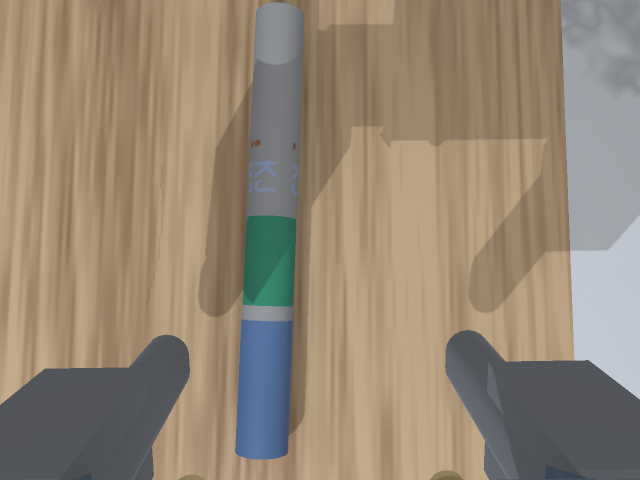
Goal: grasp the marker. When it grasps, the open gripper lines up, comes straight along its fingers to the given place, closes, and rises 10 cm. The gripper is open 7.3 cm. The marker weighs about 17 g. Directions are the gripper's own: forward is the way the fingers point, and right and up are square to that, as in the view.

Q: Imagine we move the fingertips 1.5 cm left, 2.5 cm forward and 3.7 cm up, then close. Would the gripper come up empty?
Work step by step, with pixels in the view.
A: Open fingertips: (154, 224) and (382, 221)
Their height above the table: 0.7 cm
Way in: clear.
The fingers overlap it by 1.1 cm from their tips.
Width at the pads: 1.5 cm
Once gripped, the pads press on it about 5° from head-on.
Weight: about 17 g
Center of mass: (271, 226)
The pads can hold that.
Answer: No.

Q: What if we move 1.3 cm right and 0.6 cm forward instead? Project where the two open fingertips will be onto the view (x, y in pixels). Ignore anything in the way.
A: (238, 353) and (484, 350)
